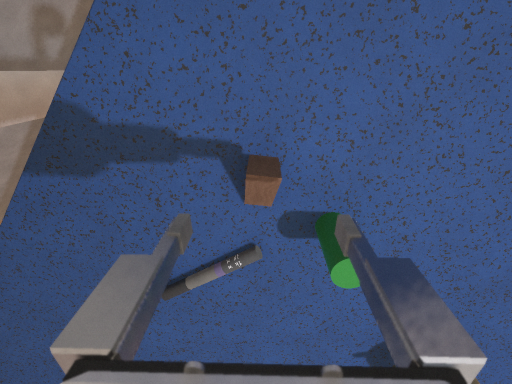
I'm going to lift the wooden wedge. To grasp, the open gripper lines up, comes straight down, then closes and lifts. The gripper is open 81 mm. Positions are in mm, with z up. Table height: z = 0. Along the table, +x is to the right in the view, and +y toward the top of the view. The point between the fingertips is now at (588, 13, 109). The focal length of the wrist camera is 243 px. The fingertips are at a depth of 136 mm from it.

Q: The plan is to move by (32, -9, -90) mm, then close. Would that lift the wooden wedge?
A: No
